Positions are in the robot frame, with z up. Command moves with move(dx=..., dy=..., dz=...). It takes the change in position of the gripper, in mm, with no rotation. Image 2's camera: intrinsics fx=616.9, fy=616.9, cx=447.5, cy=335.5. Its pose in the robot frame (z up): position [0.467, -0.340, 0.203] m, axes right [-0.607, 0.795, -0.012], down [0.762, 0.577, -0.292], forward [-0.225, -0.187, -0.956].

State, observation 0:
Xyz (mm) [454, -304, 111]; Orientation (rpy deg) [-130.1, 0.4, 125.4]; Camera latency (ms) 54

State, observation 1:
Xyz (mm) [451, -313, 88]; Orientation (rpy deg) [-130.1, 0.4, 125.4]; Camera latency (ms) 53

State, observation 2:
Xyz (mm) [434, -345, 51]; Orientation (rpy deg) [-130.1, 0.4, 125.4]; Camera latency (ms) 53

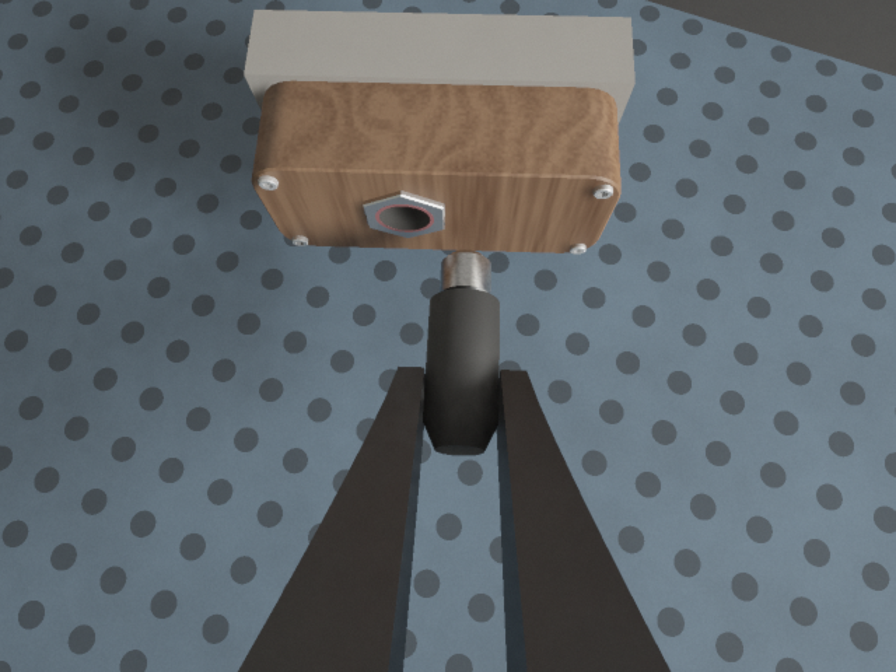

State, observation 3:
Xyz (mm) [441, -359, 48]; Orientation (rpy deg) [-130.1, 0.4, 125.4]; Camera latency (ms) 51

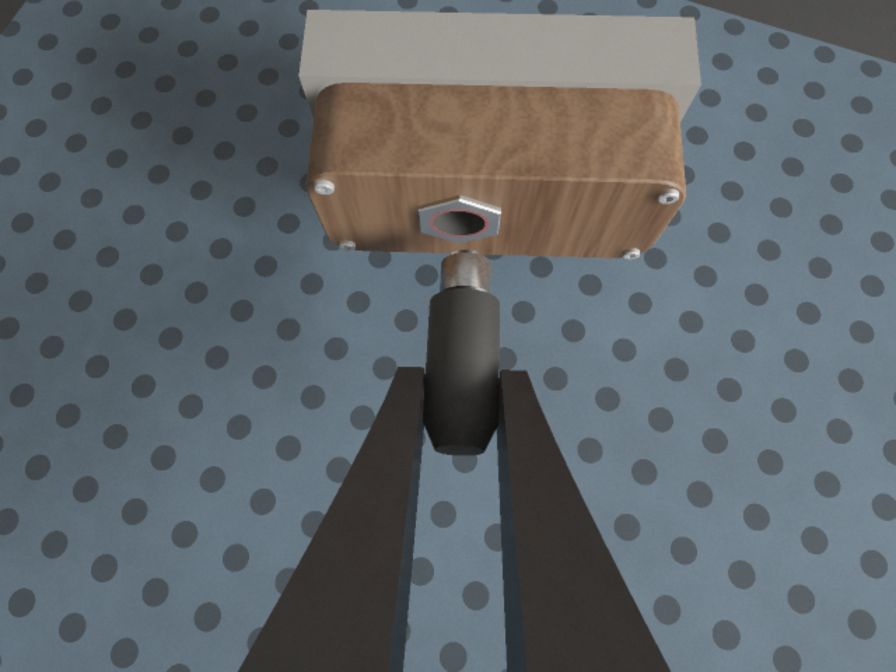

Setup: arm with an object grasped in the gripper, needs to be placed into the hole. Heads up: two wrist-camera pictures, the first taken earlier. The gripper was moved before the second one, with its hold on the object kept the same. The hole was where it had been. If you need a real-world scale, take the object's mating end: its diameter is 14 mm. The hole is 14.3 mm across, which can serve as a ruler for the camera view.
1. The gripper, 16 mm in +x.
move(dx=16, dy=0, dz=0)
